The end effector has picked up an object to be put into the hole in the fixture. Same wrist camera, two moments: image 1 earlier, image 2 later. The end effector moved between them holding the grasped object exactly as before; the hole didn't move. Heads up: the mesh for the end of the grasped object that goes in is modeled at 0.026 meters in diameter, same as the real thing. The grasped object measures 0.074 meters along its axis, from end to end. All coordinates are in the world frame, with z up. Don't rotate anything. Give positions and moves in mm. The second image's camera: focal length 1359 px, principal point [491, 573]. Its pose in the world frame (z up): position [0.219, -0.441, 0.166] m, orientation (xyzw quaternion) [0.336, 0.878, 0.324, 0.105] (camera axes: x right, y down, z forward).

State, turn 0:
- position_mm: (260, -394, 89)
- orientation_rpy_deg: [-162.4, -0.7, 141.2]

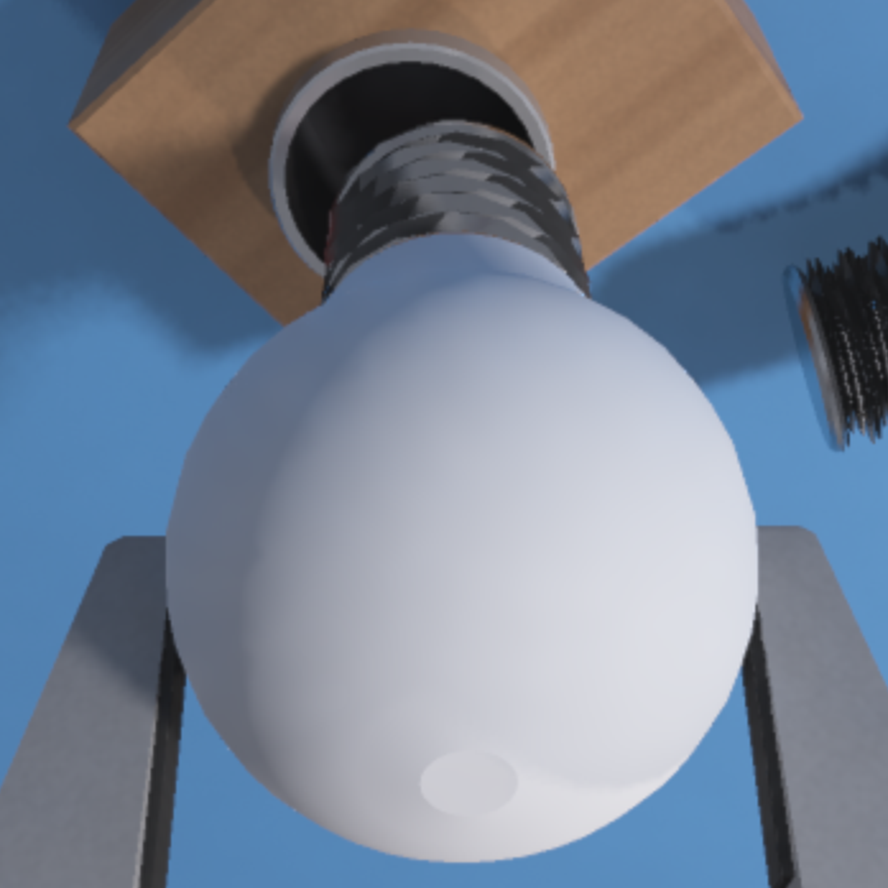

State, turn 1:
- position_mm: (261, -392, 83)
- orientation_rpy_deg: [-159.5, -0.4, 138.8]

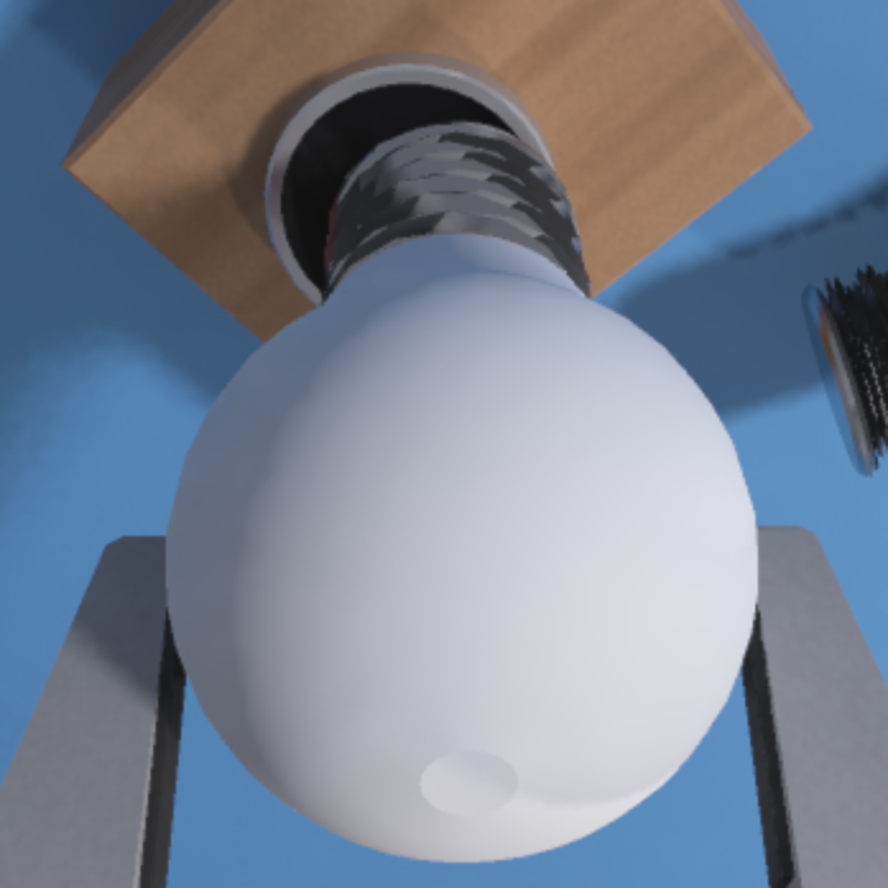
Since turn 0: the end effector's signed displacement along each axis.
(1, 2, -6)
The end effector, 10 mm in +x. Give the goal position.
(271, -392, 83)
